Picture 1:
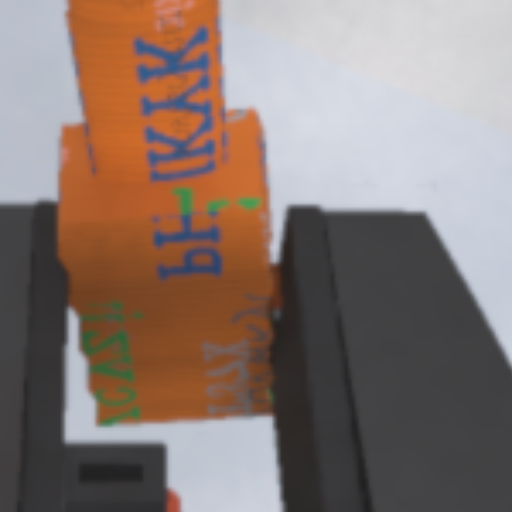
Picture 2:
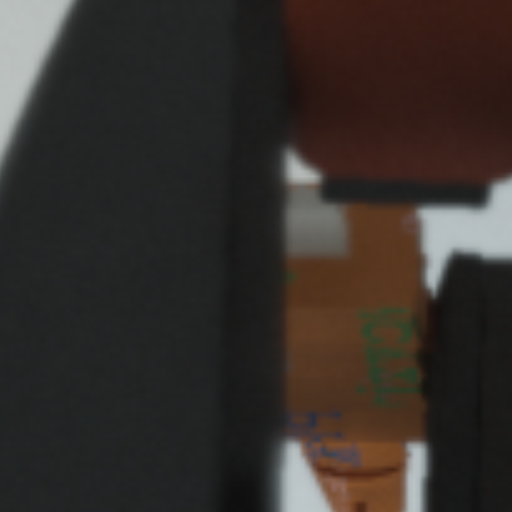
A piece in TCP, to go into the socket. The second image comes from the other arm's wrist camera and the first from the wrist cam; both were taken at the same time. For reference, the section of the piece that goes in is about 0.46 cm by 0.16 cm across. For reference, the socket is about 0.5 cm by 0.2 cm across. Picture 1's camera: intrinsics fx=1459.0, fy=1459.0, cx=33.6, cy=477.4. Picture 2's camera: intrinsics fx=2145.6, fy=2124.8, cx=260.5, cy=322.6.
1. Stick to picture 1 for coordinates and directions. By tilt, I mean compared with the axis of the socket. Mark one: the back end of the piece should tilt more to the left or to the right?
right
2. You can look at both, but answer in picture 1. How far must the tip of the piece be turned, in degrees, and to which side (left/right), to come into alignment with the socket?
6 degrees, left
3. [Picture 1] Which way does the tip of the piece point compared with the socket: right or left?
Right
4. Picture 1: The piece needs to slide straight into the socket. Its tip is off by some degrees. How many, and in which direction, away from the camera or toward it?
8 degrees, away from the camera.
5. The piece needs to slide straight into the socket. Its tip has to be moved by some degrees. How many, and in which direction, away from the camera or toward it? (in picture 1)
8 degrees, toward the camera.
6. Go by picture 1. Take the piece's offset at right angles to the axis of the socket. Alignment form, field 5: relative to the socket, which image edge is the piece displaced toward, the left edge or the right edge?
Right edge
